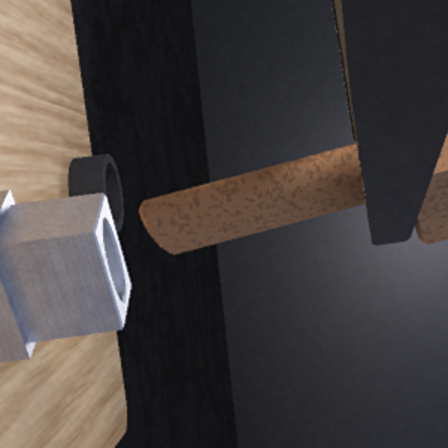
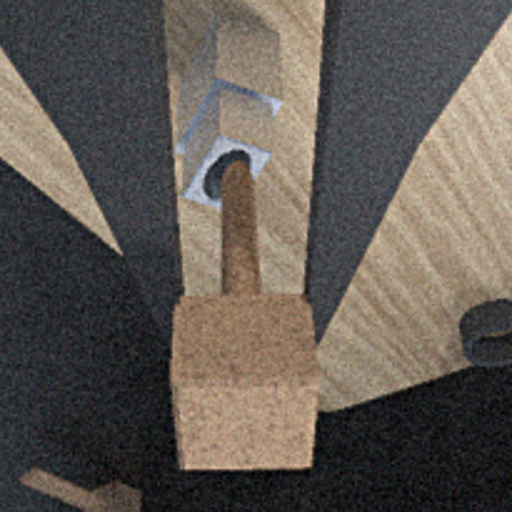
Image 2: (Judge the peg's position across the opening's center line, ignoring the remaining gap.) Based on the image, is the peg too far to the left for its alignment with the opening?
No
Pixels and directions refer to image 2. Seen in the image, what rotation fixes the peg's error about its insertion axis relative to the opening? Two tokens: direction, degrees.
clockwise 25.2
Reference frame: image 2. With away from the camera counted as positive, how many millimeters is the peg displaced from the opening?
-4.6 mm
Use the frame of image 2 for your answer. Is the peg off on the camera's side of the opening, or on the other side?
the camera's side
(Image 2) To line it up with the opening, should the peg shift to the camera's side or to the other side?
the other side
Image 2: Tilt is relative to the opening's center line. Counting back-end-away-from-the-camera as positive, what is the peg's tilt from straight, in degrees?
-11.5 degrees
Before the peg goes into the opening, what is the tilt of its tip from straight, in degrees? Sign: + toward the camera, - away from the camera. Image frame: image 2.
-11.5°
